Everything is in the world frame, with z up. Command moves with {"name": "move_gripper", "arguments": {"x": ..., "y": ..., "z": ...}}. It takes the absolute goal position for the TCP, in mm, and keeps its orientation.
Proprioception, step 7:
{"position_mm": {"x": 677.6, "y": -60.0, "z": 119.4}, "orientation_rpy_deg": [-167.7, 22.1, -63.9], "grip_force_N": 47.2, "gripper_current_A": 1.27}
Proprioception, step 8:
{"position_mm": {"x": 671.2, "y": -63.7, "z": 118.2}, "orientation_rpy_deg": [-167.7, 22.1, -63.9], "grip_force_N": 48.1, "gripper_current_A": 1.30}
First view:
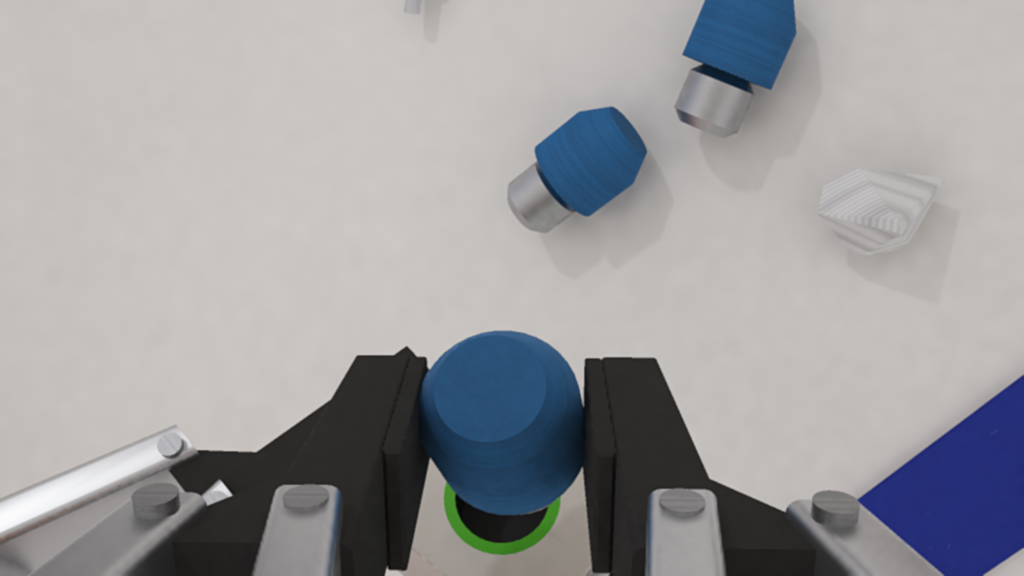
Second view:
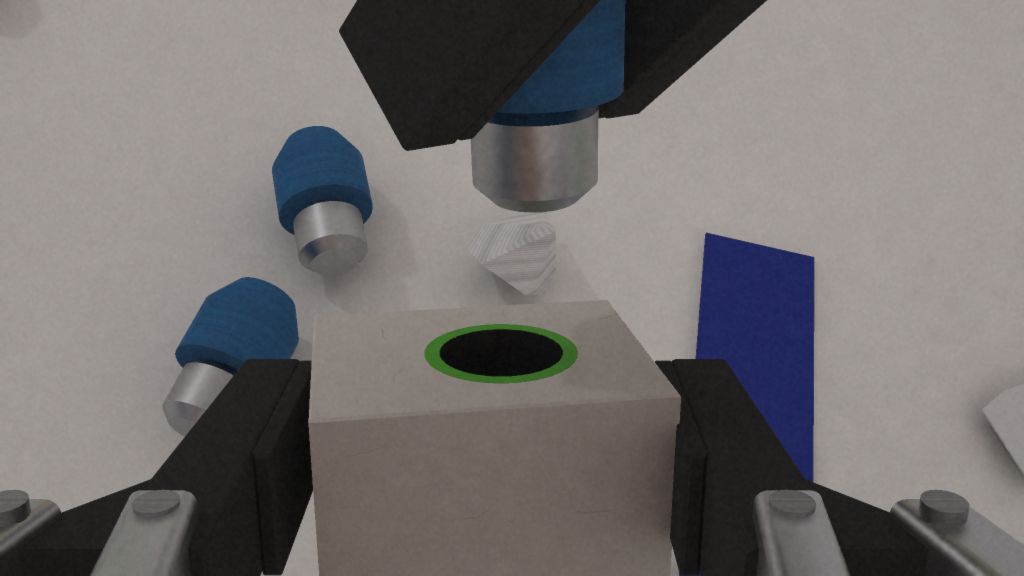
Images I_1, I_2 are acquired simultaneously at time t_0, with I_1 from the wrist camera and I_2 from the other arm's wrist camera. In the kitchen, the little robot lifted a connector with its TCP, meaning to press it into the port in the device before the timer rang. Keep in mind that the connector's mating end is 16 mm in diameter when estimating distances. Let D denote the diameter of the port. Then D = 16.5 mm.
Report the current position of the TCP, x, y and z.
{"x": 671.2, "y": -63.7, "z": 118.2}
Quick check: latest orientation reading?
[-167.7, 22.1, -63.9]
